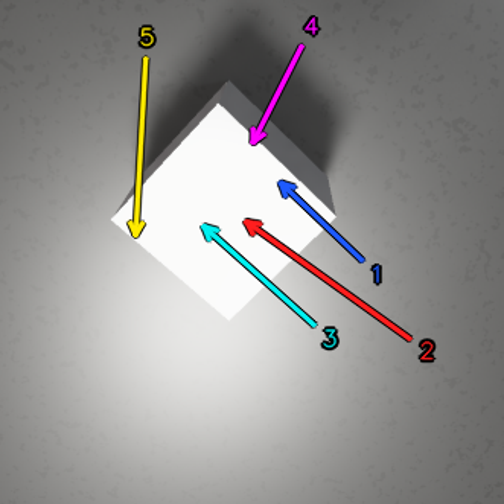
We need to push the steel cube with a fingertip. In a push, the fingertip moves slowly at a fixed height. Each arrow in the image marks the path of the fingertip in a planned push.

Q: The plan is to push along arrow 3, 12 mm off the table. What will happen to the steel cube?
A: It slides, and turns clockwise by about 35° (seen from above).
